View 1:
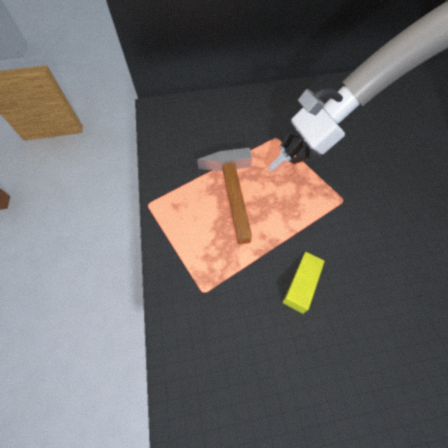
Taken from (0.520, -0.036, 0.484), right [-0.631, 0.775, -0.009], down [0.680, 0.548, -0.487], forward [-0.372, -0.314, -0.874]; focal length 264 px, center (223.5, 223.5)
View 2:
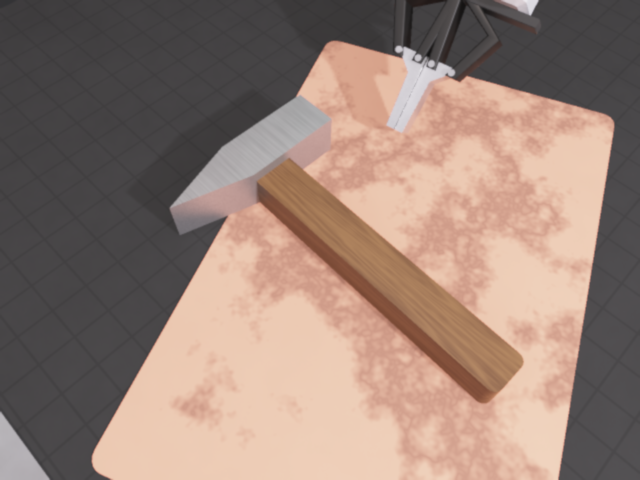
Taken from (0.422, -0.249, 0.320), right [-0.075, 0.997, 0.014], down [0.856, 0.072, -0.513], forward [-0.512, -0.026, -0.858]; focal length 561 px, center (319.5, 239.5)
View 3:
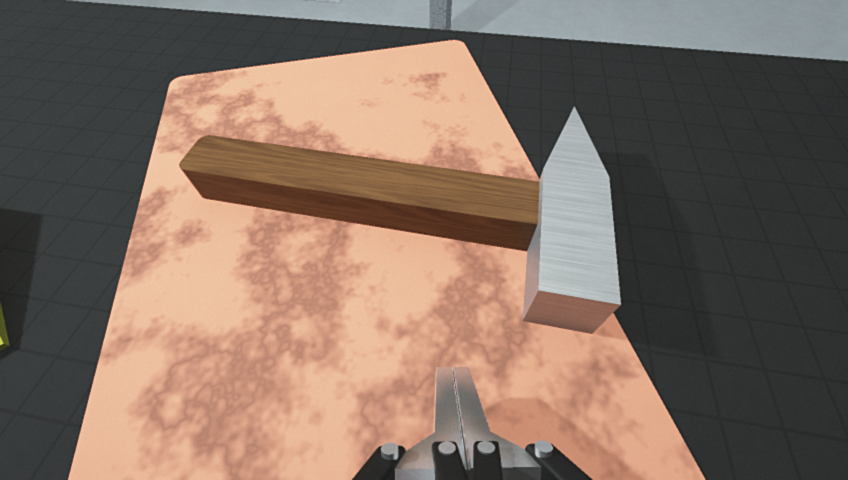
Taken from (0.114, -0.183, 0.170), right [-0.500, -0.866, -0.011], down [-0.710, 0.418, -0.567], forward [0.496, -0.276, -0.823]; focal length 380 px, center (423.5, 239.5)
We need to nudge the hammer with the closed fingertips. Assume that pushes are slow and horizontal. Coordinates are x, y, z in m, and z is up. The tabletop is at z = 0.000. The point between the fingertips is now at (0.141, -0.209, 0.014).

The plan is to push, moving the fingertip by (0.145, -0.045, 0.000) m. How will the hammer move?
It slides, and turns clockwise by about 35° (seen from above).
